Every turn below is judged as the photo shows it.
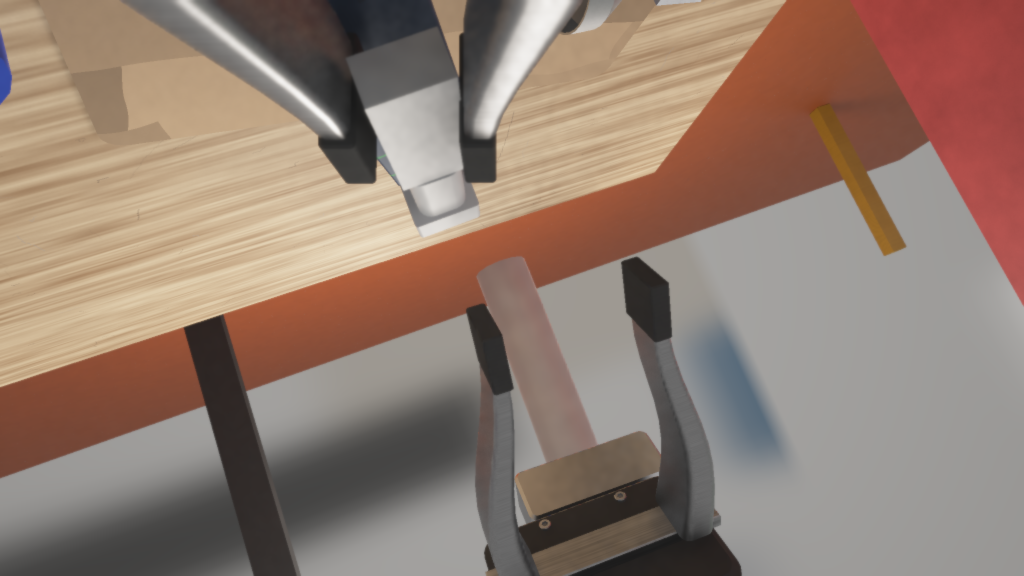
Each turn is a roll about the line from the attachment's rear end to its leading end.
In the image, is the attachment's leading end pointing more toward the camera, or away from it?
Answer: Away
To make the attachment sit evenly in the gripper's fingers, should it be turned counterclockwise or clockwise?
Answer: Clockwise
